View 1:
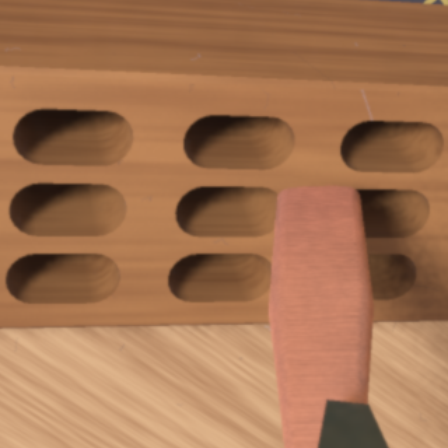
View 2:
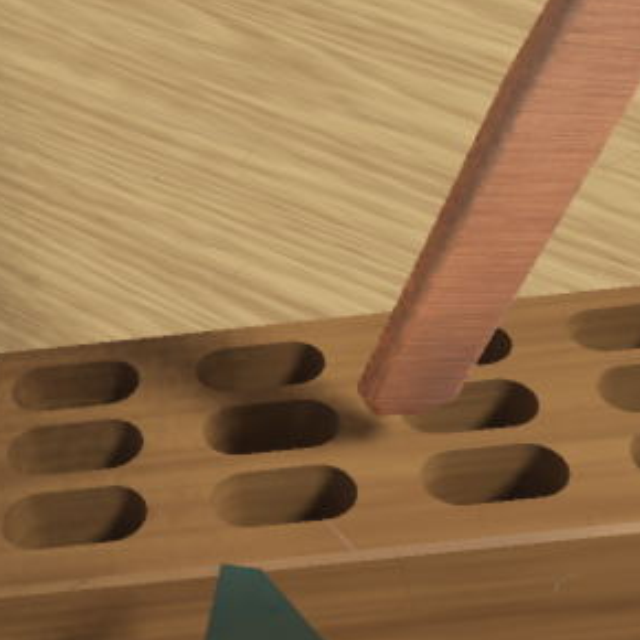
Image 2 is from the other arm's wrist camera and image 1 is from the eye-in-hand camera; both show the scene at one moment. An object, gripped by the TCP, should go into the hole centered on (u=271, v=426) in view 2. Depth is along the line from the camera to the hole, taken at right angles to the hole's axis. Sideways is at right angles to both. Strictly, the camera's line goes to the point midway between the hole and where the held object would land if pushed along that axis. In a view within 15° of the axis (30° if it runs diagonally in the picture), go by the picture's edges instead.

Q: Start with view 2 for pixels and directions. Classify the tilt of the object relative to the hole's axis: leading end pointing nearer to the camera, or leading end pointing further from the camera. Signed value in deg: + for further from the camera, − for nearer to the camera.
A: 4

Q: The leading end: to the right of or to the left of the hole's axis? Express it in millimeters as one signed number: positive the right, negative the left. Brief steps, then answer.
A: Leading end at (398, 407), hole at (271, 426)
Gap along the axis ≈ 11.2 mm
Pushed straight in, it lands at (393, 457)
Its miss has a component of 123.2 px to the right
Scale that way ≈ 5.99 px/mm
Offset = 123.2 / 5.99 = 20.6 mm
Final answer: 20.6

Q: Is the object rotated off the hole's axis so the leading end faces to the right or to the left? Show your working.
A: Leading end at (398, 407)
50 mm back along its center line: (545, 132)
If it were straight, that would be at (425, 105)
The difference has a component of 120.0 px to the right
At about 8.47 px/mm, that's 120.0 / 8.47 = 14.2 mm
Its tail end leans asin(14.2 / 50) = 16° that way, so its leading end points to the left
Final answer: left

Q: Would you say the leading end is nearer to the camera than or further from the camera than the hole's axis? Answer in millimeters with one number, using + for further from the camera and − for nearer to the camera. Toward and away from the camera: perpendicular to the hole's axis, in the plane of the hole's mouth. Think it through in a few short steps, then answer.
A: View 2: leading end at (398, 407), hole at (271, 426)
View 1: leading end at (318, 193), hole at (379, 213)
Let g be the gap along the axis, d the offset away from view 2's camera, and s the offset to the right in view 2
s ≈ 20.6 mm
In view 2 it looks 2.4 mm out along the axis: 0.73 g + 0.68 d - 0.05 s = 2.4
In view 1 it looks -8.3 mm across the axis (right is positive): -0.76 d - 0.65 s = -8.3
Solving: g = 10.9 mm, d = -6.7 mm
Final answer: -6.7

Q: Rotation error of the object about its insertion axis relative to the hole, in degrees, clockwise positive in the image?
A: -9
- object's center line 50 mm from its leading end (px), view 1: (320, 293)
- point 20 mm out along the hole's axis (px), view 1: (409, 259)
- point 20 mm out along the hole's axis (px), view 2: (268, 334)
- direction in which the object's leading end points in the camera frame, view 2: [-0.19, 0.60, 0.77]
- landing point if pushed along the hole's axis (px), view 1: (304, 169)

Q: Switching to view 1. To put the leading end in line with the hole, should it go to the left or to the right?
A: right

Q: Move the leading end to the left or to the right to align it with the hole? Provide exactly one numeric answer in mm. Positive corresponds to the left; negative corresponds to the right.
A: -8.9
